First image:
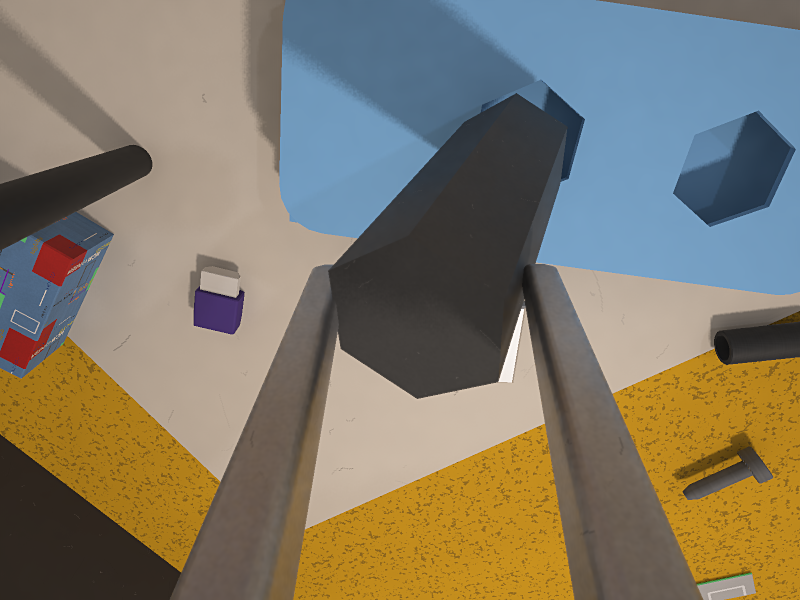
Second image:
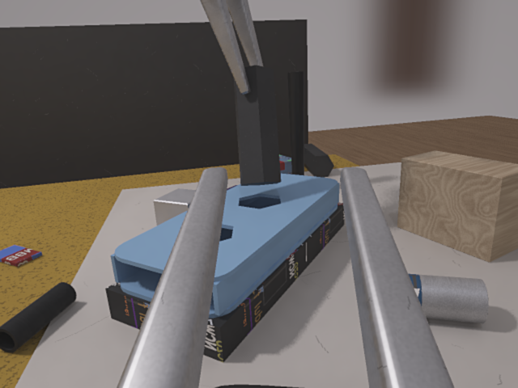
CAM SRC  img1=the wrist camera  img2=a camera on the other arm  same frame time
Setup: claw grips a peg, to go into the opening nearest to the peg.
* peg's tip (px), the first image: (512, 153)
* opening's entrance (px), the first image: (526, 142)
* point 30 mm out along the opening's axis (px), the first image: (545, 160)
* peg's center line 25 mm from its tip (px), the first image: (495, 182)
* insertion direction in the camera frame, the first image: [0.04, -0.45, 0.89]
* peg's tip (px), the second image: (260, 183)
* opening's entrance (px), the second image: (259, 200)
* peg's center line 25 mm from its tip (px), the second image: (258, 154)
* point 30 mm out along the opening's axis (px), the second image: (257, 165)
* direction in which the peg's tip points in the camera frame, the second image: [0.07, 1.00, -0.05]
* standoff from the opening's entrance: 12.7 mm
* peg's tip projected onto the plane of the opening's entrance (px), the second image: (261, 198)
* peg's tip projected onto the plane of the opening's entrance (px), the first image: (506, 146)
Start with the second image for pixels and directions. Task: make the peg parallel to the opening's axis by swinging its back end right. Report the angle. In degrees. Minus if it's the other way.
0.9
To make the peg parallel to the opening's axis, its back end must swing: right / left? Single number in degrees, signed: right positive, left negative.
0.9
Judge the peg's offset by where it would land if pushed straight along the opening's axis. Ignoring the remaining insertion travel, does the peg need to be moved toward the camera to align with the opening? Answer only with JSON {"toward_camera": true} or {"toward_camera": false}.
{"toward_camera": true}
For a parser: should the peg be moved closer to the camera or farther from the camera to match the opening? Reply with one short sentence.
It should be moved closer to the camera.
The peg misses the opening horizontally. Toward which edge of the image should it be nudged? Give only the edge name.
left
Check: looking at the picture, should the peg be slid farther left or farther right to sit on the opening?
Farther left
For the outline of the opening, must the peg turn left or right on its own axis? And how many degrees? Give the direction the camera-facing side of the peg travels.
8.9° left
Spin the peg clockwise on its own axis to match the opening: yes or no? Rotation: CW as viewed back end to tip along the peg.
yes
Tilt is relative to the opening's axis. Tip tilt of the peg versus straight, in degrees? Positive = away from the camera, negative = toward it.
-20.6°
